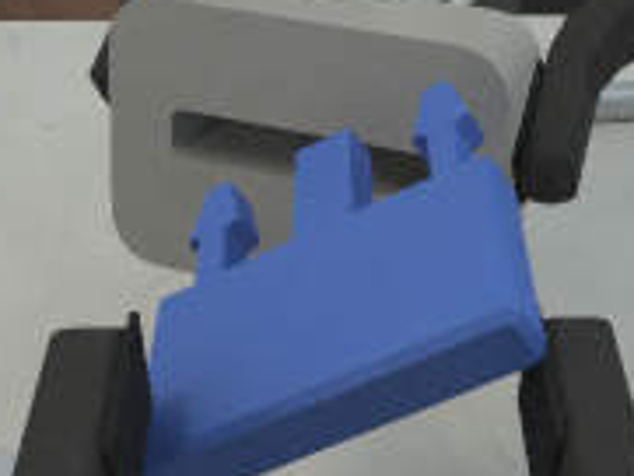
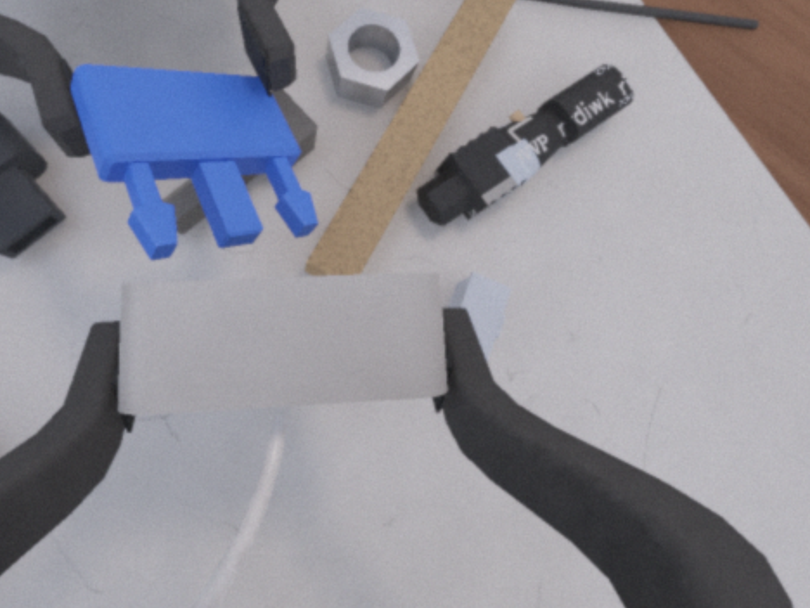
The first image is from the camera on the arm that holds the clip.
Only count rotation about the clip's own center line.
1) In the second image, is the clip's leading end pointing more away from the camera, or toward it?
toward

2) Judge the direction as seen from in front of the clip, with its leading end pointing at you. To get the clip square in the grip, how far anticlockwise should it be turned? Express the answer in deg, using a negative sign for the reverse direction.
30

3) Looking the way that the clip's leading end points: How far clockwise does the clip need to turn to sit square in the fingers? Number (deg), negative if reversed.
30
